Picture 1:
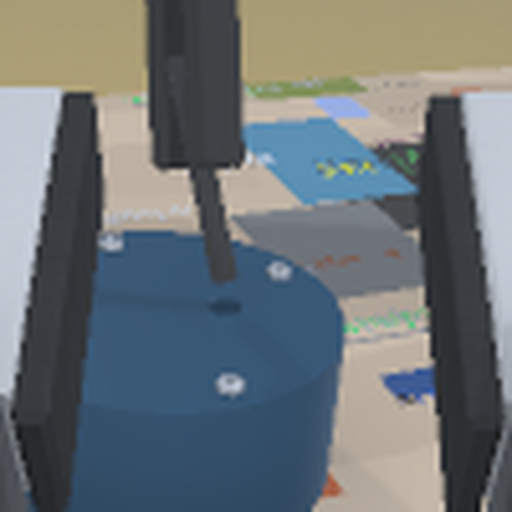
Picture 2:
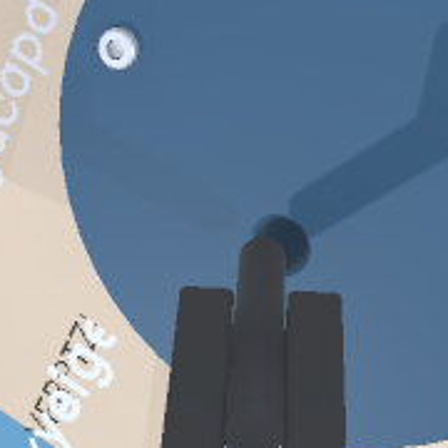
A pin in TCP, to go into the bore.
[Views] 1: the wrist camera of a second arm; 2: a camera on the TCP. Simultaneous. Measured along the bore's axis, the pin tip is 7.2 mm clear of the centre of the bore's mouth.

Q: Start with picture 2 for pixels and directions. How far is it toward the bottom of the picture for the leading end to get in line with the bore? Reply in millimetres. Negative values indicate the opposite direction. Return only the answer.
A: 0
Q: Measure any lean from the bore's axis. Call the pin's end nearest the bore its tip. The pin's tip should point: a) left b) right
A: b
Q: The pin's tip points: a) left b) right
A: a
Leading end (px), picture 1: (225, 279)
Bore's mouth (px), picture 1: (224, 305)
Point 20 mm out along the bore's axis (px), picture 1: (229, 230)
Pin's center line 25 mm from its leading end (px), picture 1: (204, 177)
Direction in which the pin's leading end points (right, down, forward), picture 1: [0.19, 0.95, 0.23]
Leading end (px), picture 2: (262, 258)
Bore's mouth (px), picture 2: (279, 245)
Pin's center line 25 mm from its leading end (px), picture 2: (259, 328)
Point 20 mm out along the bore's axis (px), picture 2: (226, 291)
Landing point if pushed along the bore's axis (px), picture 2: (280, 243)
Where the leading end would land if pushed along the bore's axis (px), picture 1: (223, 305)
